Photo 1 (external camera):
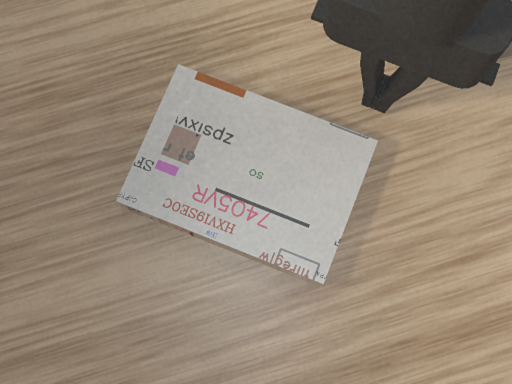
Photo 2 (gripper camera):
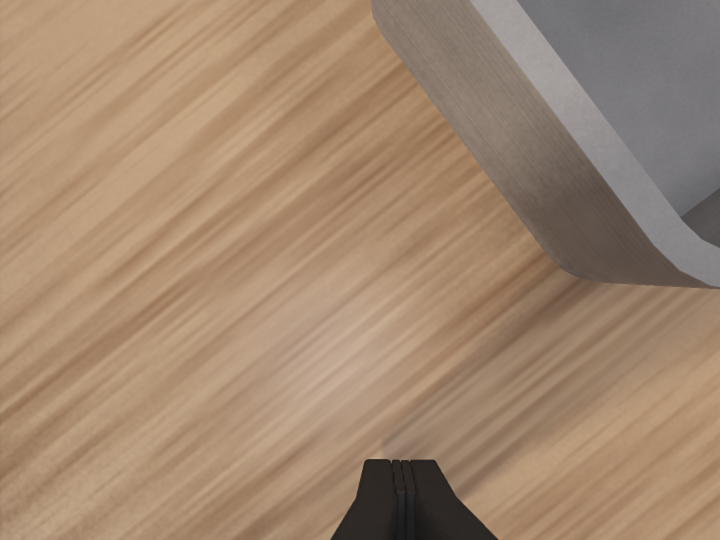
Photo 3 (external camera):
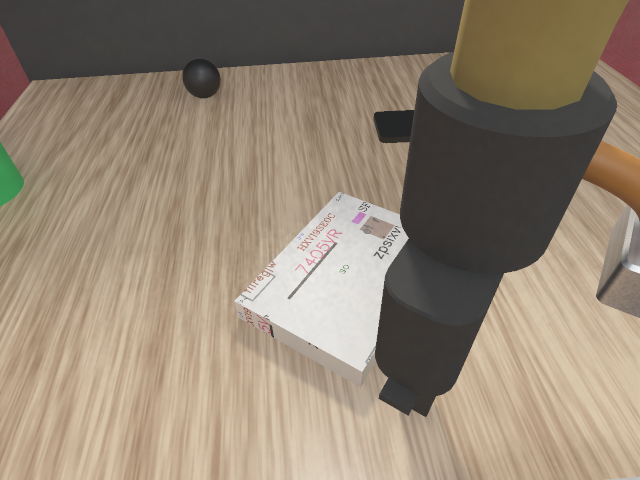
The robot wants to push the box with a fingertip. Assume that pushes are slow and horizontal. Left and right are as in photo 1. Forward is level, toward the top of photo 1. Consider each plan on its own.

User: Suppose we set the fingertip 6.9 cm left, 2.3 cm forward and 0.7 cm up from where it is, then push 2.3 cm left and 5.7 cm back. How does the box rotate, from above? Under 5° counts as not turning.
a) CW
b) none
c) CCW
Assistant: b

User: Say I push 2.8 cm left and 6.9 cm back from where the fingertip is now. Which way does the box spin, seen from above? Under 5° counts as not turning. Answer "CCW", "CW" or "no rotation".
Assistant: CW

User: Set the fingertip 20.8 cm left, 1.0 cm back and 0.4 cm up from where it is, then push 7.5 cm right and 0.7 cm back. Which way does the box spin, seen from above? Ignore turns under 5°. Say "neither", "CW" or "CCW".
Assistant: CW
